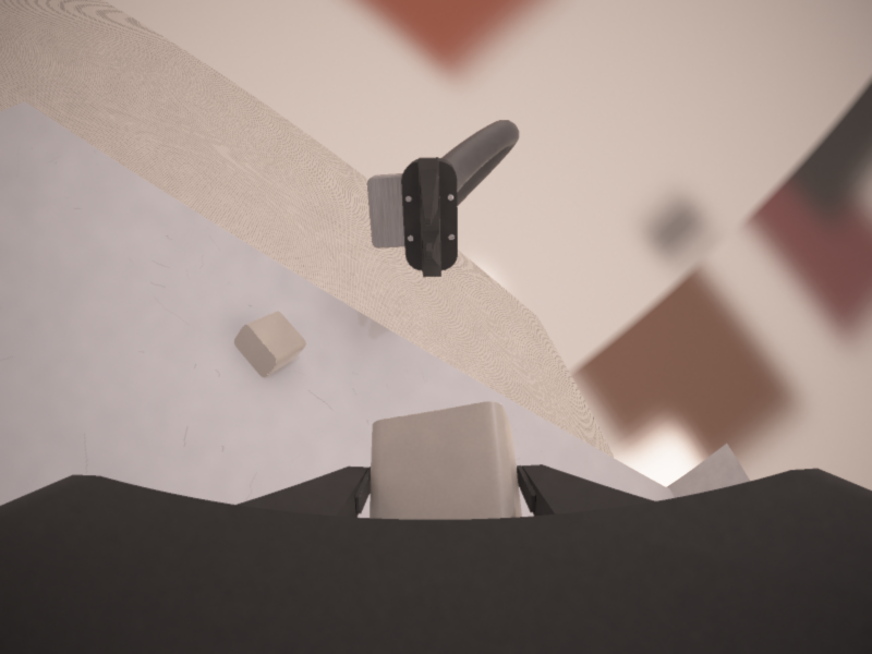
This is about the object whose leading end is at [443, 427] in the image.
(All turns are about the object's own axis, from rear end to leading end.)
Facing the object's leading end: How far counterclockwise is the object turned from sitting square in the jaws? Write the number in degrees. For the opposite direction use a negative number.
-16
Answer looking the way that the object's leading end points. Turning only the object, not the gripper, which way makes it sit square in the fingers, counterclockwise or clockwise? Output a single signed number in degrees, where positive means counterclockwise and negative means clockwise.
-16
